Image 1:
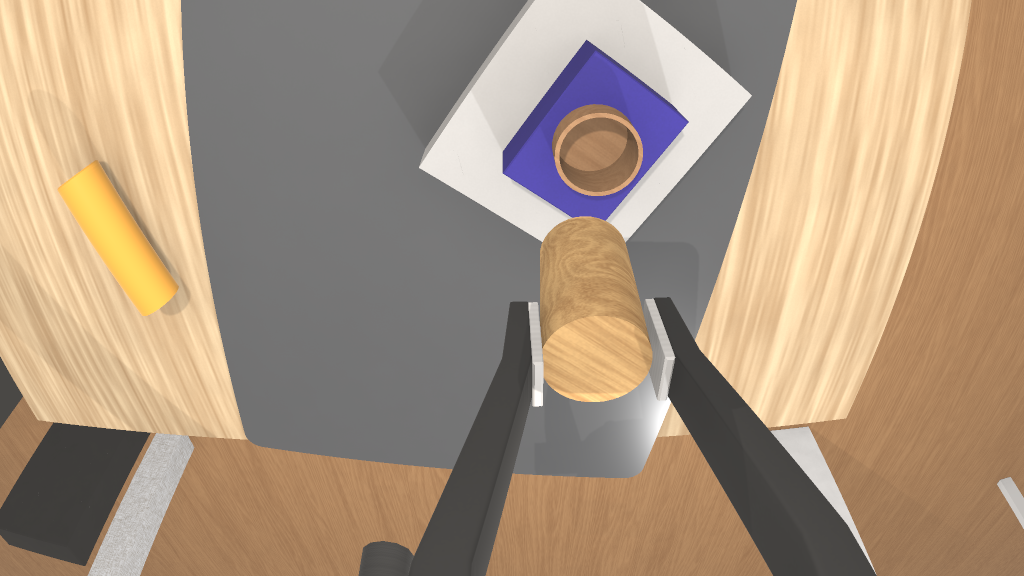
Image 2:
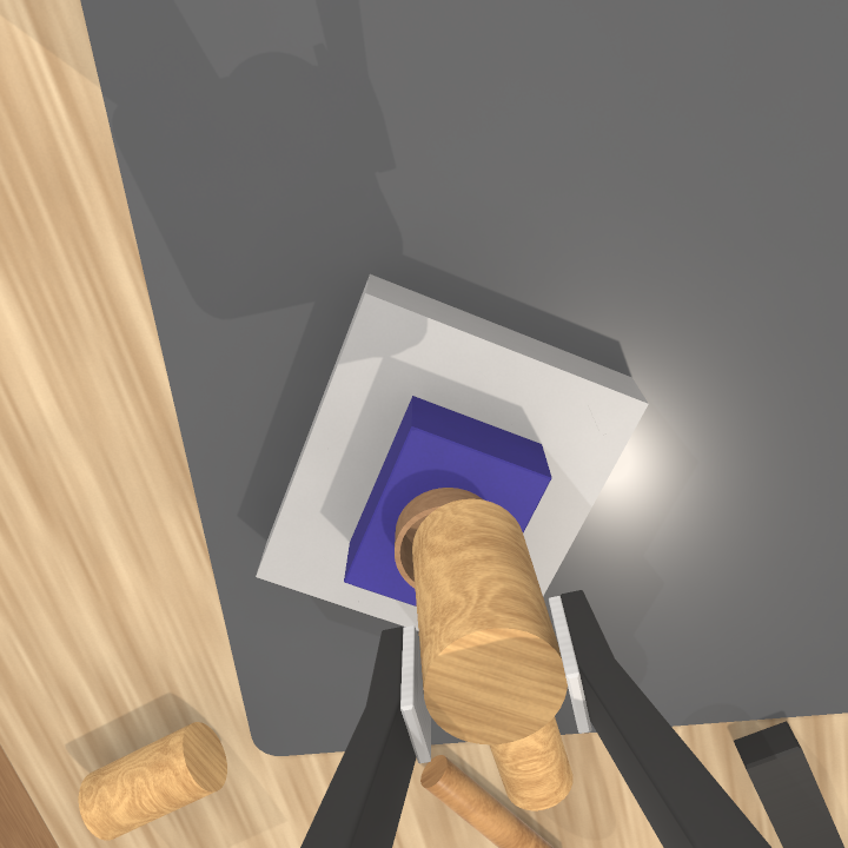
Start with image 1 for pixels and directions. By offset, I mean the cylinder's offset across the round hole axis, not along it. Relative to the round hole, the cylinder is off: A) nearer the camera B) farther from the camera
B
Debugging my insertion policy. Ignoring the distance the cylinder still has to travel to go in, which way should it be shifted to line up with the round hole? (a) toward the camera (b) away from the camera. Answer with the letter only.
a
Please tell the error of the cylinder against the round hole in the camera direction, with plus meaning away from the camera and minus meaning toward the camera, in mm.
+16 mm
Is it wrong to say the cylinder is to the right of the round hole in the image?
Yes
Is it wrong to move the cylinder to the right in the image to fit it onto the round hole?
No
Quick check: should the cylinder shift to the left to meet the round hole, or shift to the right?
It should shift to the right.
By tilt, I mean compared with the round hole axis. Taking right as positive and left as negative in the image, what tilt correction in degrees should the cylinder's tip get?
-3°
